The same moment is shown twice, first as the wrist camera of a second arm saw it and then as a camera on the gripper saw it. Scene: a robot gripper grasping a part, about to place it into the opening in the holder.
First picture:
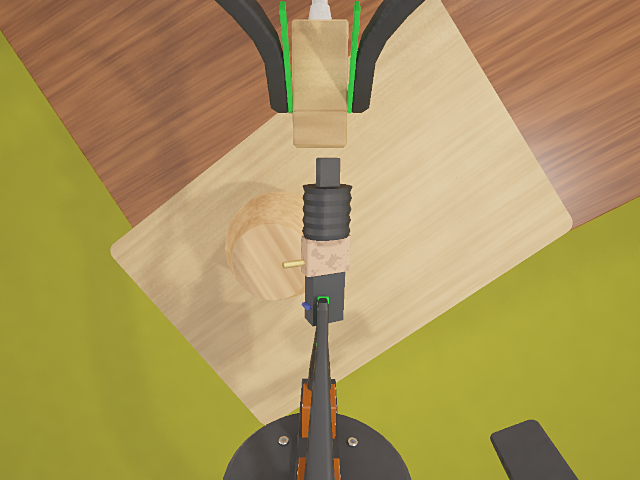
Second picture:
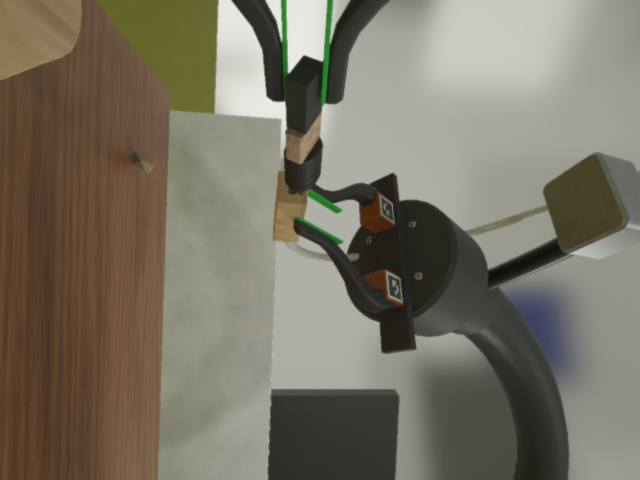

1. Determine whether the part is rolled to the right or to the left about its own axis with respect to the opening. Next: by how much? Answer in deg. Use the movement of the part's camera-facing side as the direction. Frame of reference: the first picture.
Right, 26 degrees
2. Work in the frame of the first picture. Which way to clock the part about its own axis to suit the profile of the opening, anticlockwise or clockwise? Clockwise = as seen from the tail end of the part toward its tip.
Anticlockwise
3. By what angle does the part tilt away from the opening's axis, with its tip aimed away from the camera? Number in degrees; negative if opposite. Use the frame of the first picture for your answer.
-6
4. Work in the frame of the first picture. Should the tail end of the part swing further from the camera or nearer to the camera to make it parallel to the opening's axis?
Nearer
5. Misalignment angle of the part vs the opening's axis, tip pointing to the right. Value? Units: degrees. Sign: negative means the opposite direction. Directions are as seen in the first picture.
1
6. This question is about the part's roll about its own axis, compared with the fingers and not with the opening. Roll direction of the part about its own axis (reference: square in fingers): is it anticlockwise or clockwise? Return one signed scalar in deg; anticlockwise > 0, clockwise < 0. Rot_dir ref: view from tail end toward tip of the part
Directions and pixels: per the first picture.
-26
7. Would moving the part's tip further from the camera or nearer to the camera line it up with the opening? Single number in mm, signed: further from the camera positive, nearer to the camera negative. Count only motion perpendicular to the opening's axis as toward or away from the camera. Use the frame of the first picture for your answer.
4.0
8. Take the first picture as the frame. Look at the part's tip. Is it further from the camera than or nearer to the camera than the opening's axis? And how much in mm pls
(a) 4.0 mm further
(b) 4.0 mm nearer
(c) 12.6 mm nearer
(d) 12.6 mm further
b
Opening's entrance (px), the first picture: (319, 146)
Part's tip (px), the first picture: (328, 157)
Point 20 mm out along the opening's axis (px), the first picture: (319, 205)
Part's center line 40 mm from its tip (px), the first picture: (325, 271)
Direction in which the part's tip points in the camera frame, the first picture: [0.02, -0.96, -0.28]
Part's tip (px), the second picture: (302, 188)
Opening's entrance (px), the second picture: (292, 187)
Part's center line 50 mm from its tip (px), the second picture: (304, 94)
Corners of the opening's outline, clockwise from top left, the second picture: (288, 179), (297, 180), (296, 194), (288, 194)
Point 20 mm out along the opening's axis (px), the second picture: (297, 158)
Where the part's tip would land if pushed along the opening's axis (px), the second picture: (301, 193)
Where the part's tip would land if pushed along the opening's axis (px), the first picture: (328, 145)
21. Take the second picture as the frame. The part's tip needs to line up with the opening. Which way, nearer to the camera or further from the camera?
Further
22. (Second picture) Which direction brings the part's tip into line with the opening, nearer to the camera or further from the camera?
Further
